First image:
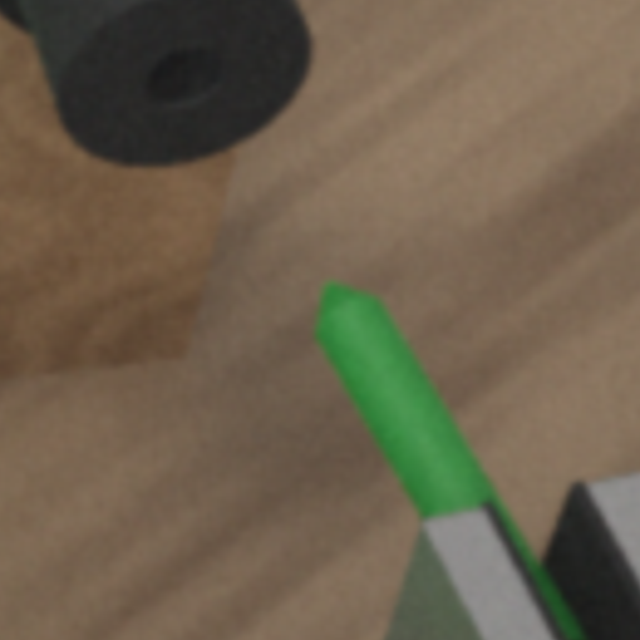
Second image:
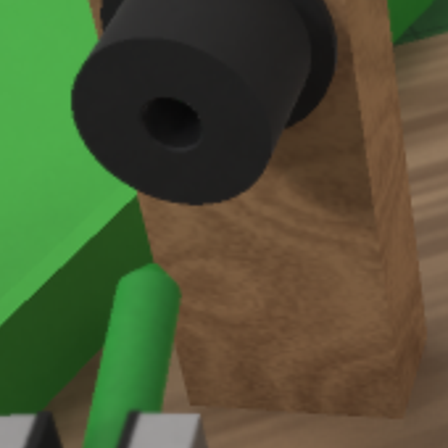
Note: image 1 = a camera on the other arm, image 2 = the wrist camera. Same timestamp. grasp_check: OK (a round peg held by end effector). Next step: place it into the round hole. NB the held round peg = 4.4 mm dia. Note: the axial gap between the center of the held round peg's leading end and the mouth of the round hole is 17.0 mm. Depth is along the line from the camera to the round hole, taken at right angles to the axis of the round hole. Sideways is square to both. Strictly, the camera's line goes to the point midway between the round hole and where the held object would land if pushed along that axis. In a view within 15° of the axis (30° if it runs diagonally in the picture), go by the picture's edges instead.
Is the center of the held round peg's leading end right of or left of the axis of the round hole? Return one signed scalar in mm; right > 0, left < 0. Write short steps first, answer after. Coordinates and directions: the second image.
Tip at (154, 268), round hole at (171, 124)
Gap along the axis ≈ 17.0 mm
Pushed straight in, it lands at (222, 130)
Its miss has a component of 48.5 px right
Scale that way ≈ 13.17 px/mm
Offset = 48.5 / 13.17 = 3.7 mm
So: 3.7
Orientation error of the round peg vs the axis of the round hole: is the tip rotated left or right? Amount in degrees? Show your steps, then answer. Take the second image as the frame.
Tip at (154, 268)
10 mm back along its center line: (134, 368)
If it were straight, that would be at (106, 363)
The difference has a component of 27.3 px right
At about 15.49 px/mm, that's 27.3 / 15.49 = 1.8 mm
Its back end leans asin(1.8 / 10) = 10° that way, so its tip points left
So: left, 10°
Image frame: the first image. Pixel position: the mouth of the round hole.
(185, 78)
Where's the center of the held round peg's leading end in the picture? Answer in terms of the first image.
(329, 286)
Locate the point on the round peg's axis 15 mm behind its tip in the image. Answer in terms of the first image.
(449, 488)
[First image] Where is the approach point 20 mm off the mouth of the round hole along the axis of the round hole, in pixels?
(277, 330)
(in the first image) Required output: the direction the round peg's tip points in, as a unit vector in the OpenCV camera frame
[-0.37, -0.77, 0.52]
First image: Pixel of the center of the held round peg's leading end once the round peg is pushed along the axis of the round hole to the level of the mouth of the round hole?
(248, 76)
